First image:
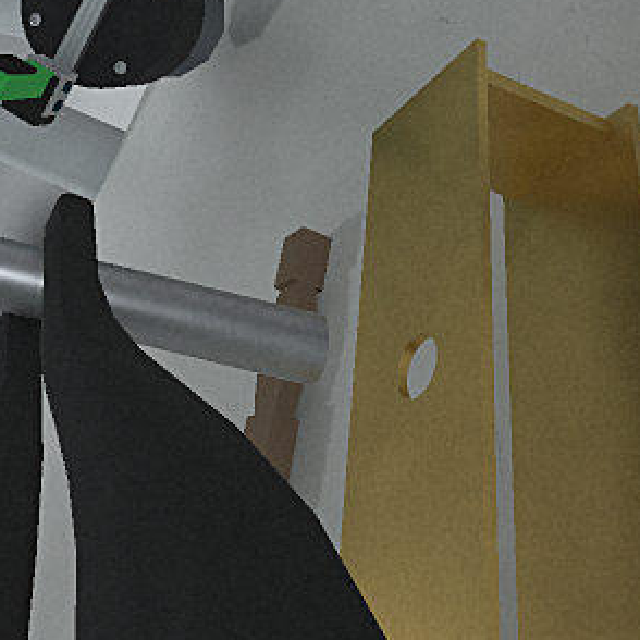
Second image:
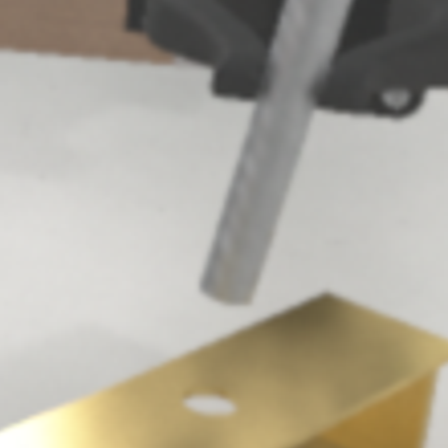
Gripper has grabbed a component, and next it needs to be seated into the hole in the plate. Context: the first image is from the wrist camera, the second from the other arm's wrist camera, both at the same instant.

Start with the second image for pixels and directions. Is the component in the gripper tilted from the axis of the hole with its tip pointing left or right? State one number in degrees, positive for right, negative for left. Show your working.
Tip at (225, 292)
30 mm back along its center line: (277, 129)
If it were straight, that would be at (246, 123)
The difference has a component of 31.6 px right
At about 6.23 px/mm, that's 31.6 / 6.23 = 5.1 mm
Its back end leans asin(5.1 / 30) = 10° that way, so its tip points left
Answer: -10
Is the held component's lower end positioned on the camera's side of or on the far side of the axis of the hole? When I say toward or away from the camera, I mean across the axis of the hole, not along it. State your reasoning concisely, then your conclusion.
The second image: tip at (225, 292), hole at (211, 400)
The first image: tip at (315, 349), hole at (416, 365)
Let g be the gap along the axis, d the offset away from the second image's camera, and s the offset to the right in the second image
s ≈ 0.2 mm
In the second image it looks 18.3 mm out along the axis: 0.89 g + 0.46 d = 18.3
In the first image it looks 12.0 mm out along the axis: 0.88 g - 0.43 d + 0.2 s = 12.0
Solving: g = 17.0 mm, d = 6.9 mm
Answer: Far side
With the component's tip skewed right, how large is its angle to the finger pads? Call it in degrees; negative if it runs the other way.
-10
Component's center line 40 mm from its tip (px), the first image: (24, 279)
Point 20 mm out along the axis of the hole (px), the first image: (287, 312)
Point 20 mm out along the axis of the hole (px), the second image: (224, 292)
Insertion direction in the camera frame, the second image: [-0.08, 0.91, 0.40]
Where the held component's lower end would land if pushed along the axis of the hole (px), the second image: (214, 382)
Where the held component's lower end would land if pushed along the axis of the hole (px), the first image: (431, 397)
